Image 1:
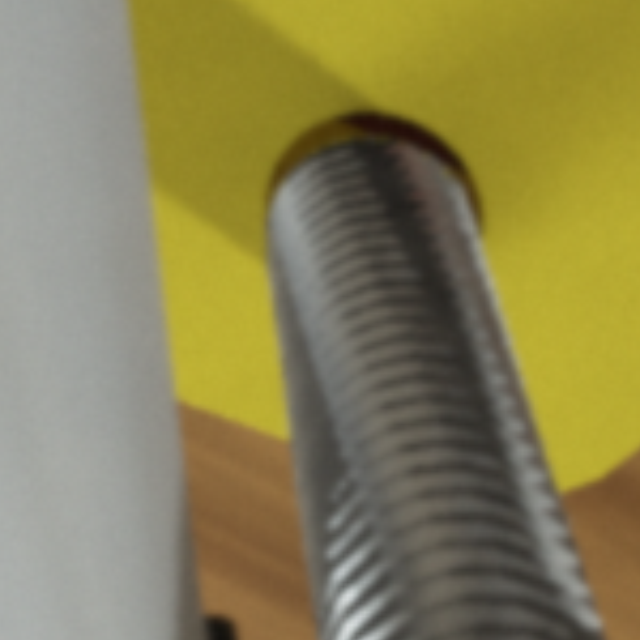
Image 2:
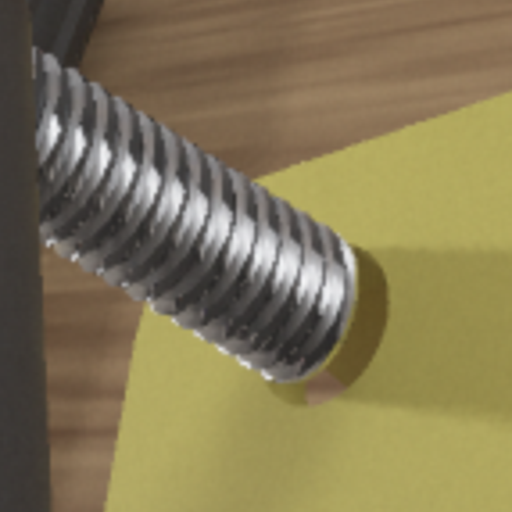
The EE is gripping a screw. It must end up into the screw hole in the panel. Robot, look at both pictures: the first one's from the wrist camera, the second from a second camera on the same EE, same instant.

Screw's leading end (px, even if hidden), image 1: (368, 233)
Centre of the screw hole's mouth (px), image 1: (374, 221)
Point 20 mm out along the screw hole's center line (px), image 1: (356, 328)
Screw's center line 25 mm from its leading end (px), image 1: (399, 371)
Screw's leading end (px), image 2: (308, 307)
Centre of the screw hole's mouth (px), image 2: (321, 322)
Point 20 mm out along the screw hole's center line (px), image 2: (191, 212)
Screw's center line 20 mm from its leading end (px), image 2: (157, 216)
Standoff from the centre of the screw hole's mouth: 2.4 mm
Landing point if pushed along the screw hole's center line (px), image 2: (324, 320)
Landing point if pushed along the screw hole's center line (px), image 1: (370, 221)

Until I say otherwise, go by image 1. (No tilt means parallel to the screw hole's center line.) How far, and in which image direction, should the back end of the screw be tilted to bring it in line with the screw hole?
8° to the left

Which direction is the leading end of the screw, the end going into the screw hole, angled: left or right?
left

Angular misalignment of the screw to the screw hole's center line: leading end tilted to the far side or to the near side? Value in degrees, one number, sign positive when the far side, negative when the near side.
2

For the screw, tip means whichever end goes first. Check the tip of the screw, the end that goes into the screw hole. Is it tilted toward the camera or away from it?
Away from it

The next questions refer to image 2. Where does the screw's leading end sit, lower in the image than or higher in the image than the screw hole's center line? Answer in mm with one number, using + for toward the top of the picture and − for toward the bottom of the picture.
0.3

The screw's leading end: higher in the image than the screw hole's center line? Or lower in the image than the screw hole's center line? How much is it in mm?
0.3 mm higher
